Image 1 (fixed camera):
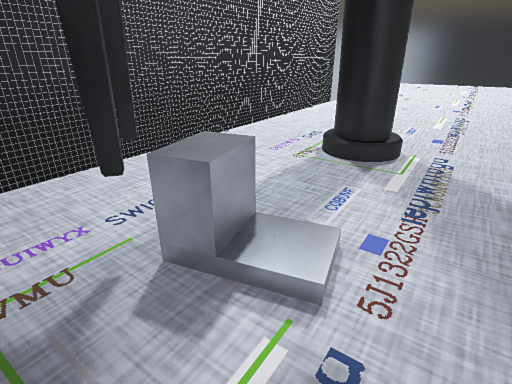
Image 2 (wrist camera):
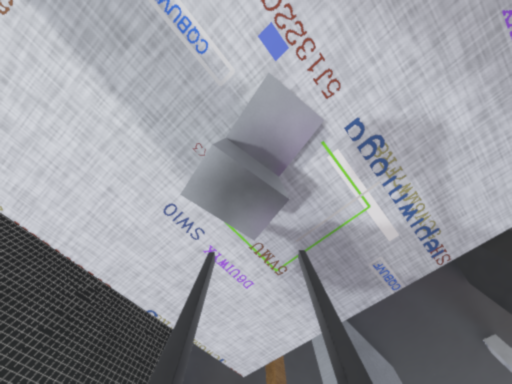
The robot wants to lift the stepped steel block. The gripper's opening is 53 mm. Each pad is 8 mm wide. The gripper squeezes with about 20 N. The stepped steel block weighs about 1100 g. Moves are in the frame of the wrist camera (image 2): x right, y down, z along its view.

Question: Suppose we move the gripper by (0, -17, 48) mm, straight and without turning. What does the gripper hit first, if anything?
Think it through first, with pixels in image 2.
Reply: Path of the gripper's tip: (256, 254) to (256, 218)
Height above the table: 63 mm to 12 mm
Nothing is in the way.
Answer: Nothing

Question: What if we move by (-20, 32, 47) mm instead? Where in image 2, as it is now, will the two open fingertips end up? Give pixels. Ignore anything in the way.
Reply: (204, 274) and (263, 272)

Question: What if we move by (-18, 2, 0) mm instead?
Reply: (186, 259) and (269, 257)

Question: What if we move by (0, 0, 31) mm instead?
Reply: (223, 242) and (289, 241)

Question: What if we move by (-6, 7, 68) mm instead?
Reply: (224, 240) and (277, 239)
